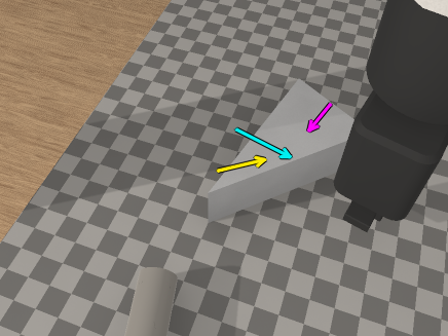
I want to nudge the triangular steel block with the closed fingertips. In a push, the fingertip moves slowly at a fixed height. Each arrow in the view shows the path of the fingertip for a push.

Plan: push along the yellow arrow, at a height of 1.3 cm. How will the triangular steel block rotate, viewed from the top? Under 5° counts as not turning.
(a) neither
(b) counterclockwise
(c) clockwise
b
